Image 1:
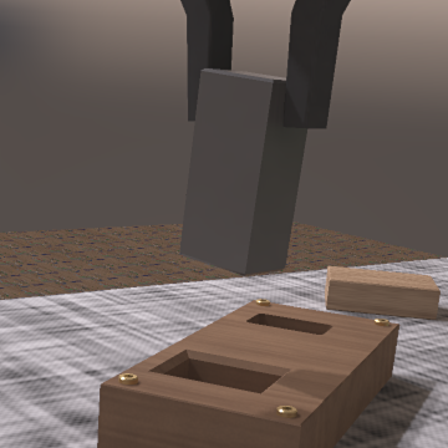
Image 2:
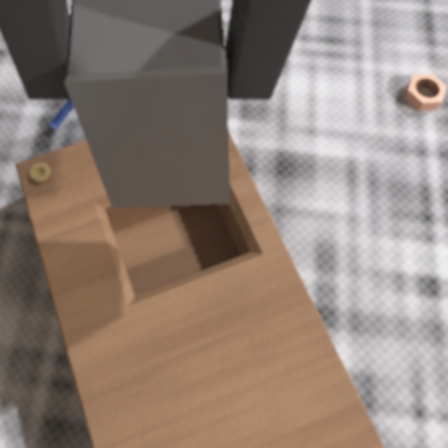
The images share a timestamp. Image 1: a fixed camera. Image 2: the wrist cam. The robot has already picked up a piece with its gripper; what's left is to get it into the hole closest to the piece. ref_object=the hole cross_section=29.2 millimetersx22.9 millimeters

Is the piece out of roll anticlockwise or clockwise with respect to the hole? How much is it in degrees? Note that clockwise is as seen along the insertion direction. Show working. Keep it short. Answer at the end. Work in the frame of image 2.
Across its tip, its midline runs from (117, 170) to (223, 165)
Matched to the hole, that would run from (120, 187) to (219, 149)
So it's rolled about 20° clockwise
So: 20° clockwise

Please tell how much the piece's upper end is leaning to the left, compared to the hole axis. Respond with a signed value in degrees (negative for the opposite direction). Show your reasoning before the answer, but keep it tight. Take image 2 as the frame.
Tip at (170, 168)
30 mm back along its center line: (156, 91)
If it were straight, that would be at (166, 90)
The difference has a component of 10.5 px to the left
At about 5.88 px/mm, that's 10.5 / 5.88 = 1.8 mm
Its upper end leans asin(1.8 / 30) = 3° that way, so its tip points to the right
So: 3

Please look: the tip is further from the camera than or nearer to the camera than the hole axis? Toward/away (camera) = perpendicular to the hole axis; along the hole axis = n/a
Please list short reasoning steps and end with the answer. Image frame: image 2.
Image 2: tip at (170, 168), hole at (175, 226)
Image 1: tip at (231, 263), hole at (221, 370)
Let g be the gap along the axis, d the offset away from image 2's camera, and s the offset to the right in image 2
s ≈ -0.7 mm
In image 2 it looks 11.7 mm out along the axis: 0.36 g + 0.93 d + 0.01 s = 11.7
In image 1 it looks 29.0 mm out along the axis: 0.96 g - 0.23 d + 0.18 s = 29.0
Solving: g = 30.5 mm, d = 0.8 mm
So: further
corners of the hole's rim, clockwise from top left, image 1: (157, 370), (189, 351), (283, 369), (257, 390)
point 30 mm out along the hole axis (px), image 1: (231, 264)
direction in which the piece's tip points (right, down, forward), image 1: [-0.12, 0.92, 0.38]
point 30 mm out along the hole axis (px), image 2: (173, 172)
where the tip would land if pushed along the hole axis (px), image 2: (172, 224)
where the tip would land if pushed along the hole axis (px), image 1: (221, 371)
